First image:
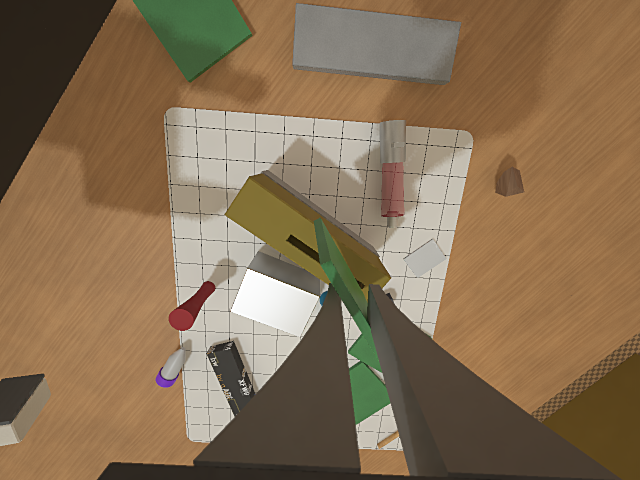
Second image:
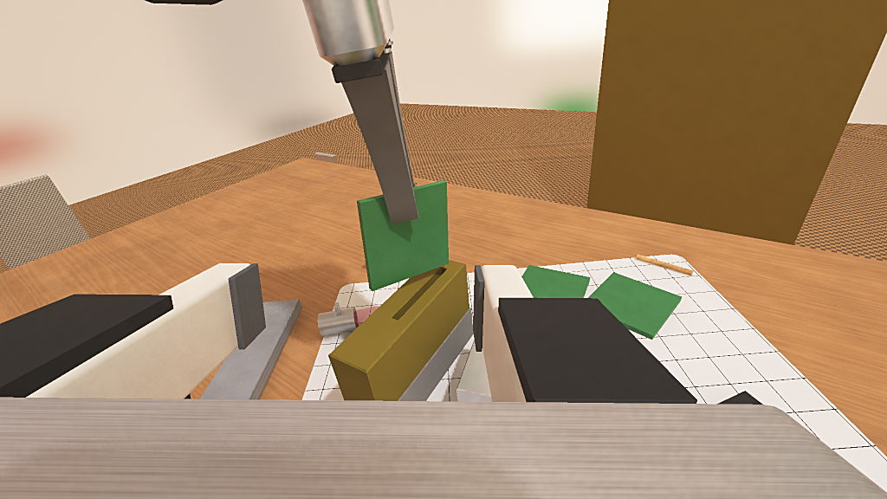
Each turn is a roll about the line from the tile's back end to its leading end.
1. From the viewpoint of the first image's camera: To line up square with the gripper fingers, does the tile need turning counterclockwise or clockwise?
Clockwise
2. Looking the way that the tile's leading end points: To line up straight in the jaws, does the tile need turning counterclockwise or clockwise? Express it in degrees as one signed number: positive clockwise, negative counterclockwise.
30
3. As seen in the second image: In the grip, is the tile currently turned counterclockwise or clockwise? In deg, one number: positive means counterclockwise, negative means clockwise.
30
